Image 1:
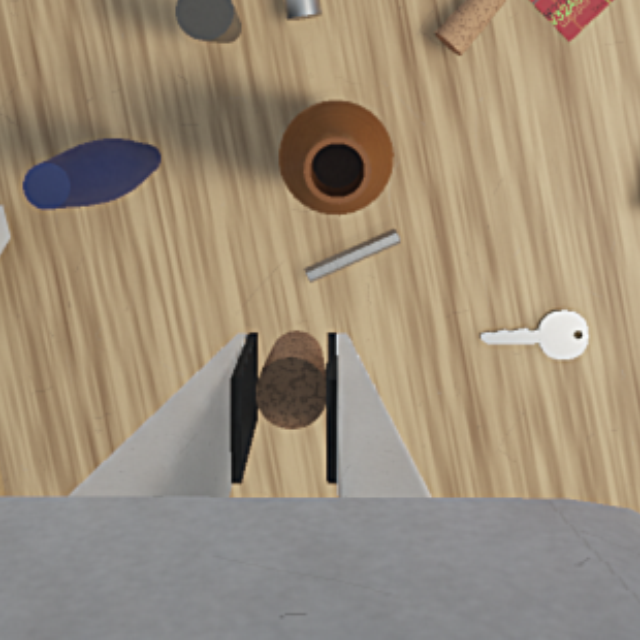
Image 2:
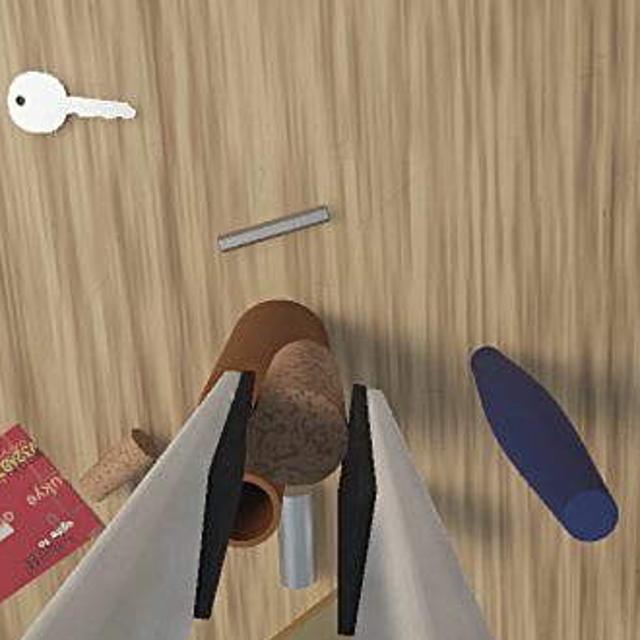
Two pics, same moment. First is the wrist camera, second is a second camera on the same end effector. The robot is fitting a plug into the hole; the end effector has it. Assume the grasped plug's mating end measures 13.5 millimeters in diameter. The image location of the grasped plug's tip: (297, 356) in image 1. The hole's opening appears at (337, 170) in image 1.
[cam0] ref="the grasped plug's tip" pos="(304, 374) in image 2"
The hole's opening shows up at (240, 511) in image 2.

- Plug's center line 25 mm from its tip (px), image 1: (292, 388)
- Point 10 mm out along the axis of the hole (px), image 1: (337, 173)
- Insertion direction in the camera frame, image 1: [0.01, -0.04, 1.00]
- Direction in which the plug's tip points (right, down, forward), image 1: [0.01, -0.01, 1.00]
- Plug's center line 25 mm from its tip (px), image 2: (298, 429)
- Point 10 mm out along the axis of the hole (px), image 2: (235, 533)
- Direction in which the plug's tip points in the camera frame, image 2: [0.00, -0.24, 0.97]
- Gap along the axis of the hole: 28.1 mm
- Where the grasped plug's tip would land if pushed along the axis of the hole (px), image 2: (308, 334)
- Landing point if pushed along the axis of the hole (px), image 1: (301, 326)
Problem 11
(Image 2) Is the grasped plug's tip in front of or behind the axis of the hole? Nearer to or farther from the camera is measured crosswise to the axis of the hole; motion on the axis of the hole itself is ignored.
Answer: In front
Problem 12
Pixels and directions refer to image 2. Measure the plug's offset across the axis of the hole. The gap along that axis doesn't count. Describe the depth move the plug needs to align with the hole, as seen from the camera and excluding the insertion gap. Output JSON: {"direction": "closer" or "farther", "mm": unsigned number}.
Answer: {"direction": "farther", "mm": 41.3}
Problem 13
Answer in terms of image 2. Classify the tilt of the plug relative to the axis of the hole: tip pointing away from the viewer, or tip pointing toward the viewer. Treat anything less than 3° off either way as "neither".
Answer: neither
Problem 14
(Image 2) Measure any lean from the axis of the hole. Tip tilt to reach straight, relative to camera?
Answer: 1.7° away from the camera.
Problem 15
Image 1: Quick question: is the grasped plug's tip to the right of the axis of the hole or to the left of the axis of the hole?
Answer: Left
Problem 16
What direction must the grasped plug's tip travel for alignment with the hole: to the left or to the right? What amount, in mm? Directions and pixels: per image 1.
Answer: Right, 9.5 mm
